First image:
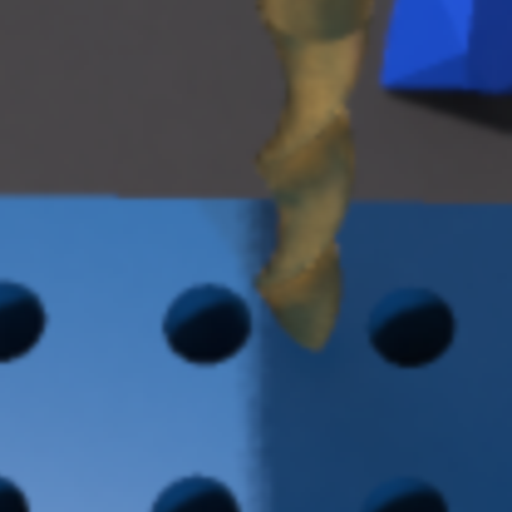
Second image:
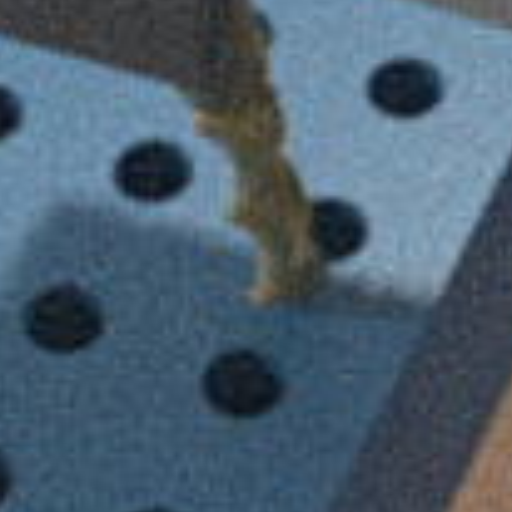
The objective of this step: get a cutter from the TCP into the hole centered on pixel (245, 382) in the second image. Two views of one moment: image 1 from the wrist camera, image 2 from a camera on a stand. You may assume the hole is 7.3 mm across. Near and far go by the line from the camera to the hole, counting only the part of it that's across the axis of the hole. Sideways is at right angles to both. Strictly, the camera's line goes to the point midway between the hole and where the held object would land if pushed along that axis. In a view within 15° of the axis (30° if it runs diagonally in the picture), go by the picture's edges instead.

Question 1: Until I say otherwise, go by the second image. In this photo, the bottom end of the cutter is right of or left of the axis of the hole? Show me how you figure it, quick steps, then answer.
Lower end at (290, 286), hole at (245, 382)
Gap along the axis ≈ 1.7 mm
Pushed straight in, it lands at (291, 297)
Its miss has a component of 56.3 px right
Scale that way ≈ 11.85 px/mm
Offset = 56.3 / 11.85 = 4.8 mm
So: right
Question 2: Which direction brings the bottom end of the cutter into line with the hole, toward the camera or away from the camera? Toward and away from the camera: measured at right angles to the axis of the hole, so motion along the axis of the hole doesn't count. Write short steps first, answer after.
The second image: lower end at (290, 286), hole at (245, 382)
The first image: lower end at (295, 316), hole at (411, 327)
Let g be the gap along the axis, d the offset away from the second image's camera, and s the offset to the right in the second image
s ≈ 4.7 mm
In the second image it looks 7.6 mm out along the axis: 0.54 g + 0.84 d - 0.01 s = 7.6
In the first image it looks -8.9 mm across the axis (right is positive): -0.98 d - 0.22 s = -8.9
Solving: g = 1.7 mm, d = 8.0 mm
So: toward
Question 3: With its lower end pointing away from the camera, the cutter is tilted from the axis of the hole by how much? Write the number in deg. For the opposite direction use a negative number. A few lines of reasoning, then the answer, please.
If it were straight, the cutter would be seen about 34° from end-on
It's seen about 23° from end-on
Its top leans 34 - 23 = 11° toward the camera, so its lower end points away from the camera
So: 11
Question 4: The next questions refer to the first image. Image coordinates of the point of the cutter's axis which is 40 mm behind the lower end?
(313, 16)
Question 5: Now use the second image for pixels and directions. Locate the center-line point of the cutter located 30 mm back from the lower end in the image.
(244, 142)
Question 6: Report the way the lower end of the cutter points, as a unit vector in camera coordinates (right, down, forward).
[0.10, 0.45, 0.89]
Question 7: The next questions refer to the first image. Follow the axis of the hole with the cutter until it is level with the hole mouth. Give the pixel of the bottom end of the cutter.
(299, 325)
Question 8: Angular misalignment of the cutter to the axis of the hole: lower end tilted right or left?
left
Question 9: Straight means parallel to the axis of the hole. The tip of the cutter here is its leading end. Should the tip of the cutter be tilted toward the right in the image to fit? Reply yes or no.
yes
